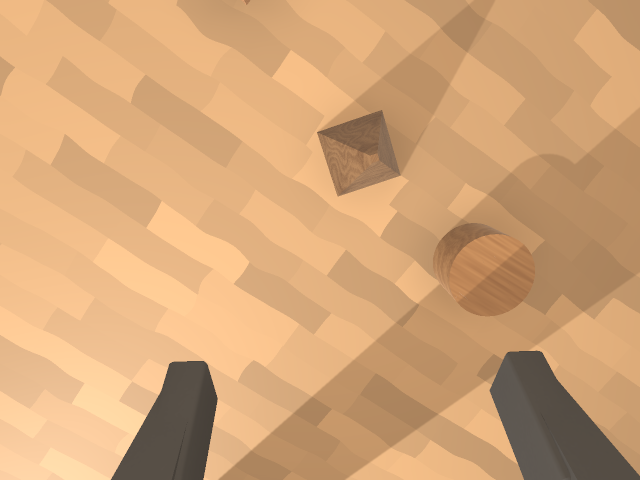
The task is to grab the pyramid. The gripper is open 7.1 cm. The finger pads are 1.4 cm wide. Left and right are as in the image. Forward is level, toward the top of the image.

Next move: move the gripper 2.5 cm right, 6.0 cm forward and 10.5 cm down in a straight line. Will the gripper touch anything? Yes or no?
No
